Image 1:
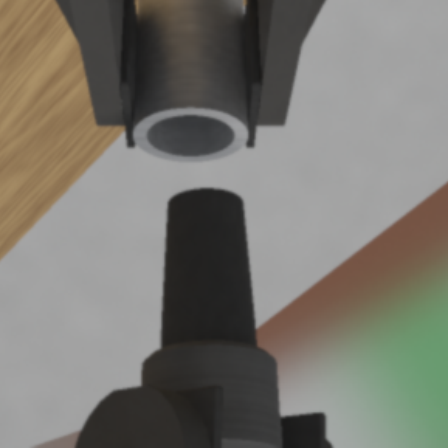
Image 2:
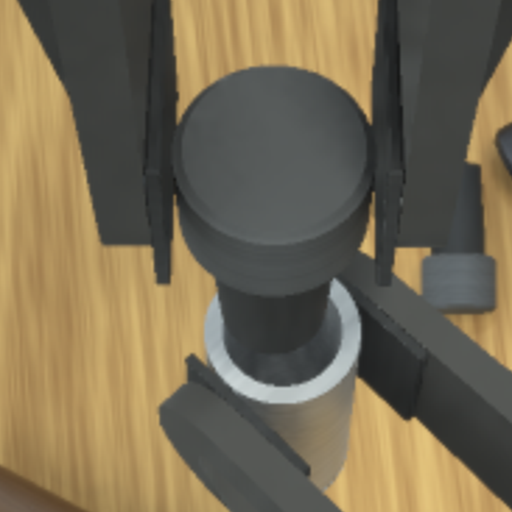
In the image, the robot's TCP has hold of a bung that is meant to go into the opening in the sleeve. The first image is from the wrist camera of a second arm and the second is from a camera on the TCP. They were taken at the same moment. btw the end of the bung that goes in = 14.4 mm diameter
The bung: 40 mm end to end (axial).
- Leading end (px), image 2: (273, 305)
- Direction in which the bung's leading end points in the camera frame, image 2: [-0.01, 0.46, 0.89]
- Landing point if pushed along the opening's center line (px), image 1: (204, 134)
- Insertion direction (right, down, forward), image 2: [0.00, 0.48, 0.88]
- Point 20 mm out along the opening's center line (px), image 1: (190, 246)
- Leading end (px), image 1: (205, 204)
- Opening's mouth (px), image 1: (190, 136)
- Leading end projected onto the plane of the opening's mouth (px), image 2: (273, 347)
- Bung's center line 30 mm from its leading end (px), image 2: (274, 192)
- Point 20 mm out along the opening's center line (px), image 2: (283, 262)
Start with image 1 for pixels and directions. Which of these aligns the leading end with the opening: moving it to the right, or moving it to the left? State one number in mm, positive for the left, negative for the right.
2
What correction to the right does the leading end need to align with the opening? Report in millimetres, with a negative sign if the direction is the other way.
-2
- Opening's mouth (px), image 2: (282, 330)
